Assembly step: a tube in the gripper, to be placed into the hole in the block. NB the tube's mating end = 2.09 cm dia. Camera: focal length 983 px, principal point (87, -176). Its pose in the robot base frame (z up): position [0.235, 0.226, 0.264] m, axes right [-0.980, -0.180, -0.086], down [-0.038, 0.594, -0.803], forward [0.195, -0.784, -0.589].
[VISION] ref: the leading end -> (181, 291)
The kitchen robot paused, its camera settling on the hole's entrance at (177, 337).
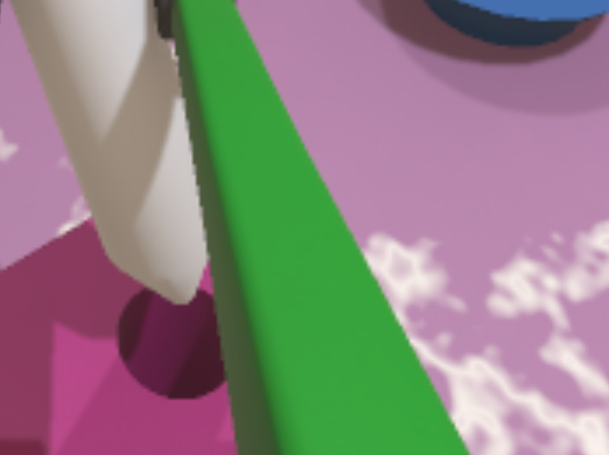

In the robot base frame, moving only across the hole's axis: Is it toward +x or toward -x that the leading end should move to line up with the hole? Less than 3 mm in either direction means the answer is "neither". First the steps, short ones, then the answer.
Move to the right ≈ 0.2 mm, along [-1.00, 0.01, -0.09]
Move away from the viewer ≈ -0.8 mm, along [0.00, -1.00, -0.09]
x: 0.2 × -1.0 + -0.8 × 0.0 = -0.2 mm
Final answer: neither
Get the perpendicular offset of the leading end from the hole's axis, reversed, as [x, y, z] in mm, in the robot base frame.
[-0.2, 0.8, 0.1]
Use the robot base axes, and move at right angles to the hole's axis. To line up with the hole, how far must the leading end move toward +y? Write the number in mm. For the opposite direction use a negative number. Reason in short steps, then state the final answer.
Move to the right ≈ 0.2 mm, along [-1.00, 0.01, -0.09]
Move away from the viewer ≈ -0.8 mm, along [0.00, -1.00, -0.09]
y: 0.2 × 0.01 + -0.8 × -1.0 = 0.8 mm
Final answer: 0.8
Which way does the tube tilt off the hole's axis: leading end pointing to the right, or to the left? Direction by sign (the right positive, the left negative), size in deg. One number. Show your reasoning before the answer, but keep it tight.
Leading end at (181, 291)
50 mm back along its center line: (117, 97)
If it were straight, that would be at (203, 102)
The difference has a component of 86.7 px to the left
At about 6.36 px/mm, that's 86.7 / 6.36 = 13.6 mm
Its back end leans asin(13.6 / 50) = 16° that way, so its leading end points to the right
Final answer: 16
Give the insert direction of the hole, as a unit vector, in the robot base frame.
[0.09, 0.09, -0.99]
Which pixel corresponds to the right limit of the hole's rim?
(238, 349)
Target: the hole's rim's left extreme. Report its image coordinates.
(117, 326)
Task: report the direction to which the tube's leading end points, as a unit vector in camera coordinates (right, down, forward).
[0.25, 0.84, 0.47]
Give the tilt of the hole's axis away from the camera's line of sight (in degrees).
31°
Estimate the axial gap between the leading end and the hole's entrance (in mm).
13.4 mm
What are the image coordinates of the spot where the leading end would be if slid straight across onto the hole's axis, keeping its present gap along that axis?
(182, 296)
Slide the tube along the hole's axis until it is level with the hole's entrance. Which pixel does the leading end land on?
(176, 333)
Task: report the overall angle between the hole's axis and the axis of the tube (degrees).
16°
